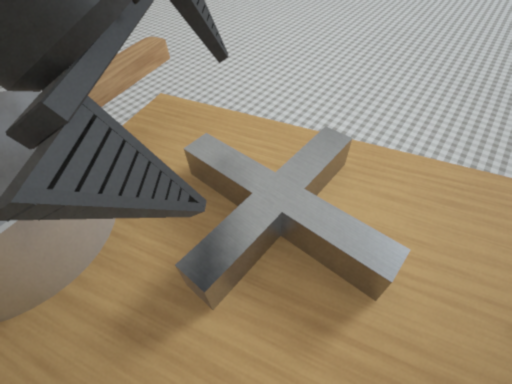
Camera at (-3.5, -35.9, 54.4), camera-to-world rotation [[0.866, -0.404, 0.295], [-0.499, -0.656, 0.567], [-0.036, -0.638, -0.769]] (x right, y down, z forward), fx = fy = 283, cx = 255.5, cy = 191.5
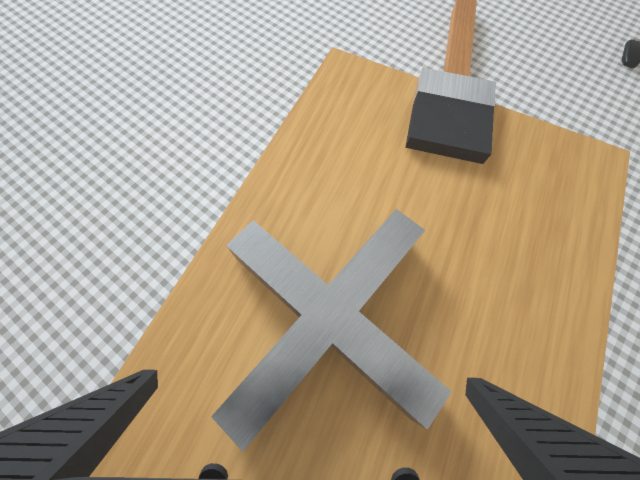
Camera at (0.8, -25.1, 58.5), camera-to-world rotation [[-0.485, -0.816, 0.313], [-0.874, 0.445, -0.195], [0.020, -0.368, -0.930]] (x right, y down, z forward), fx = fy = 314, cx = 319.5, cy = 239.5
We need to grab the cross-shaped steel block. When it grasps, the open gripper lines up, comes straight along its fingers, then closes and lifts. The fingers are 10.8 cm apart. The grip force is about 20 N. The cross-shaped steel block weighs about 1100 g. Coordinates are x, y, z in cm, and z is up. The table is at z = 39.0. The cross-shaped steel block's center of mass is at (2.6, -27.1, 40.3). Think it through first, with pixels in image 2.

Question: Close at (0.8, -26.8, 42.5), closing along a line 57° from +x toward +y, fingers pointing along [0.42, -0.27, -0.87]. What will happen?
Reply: Open fingertips: (232, 337) and (455, 352)
Their height above the table: 3.5 cm
Way in: clear.
Between the pads: nothing. They close 0.9 cm short of it.
Answer: The fingers miss it, and close on air.
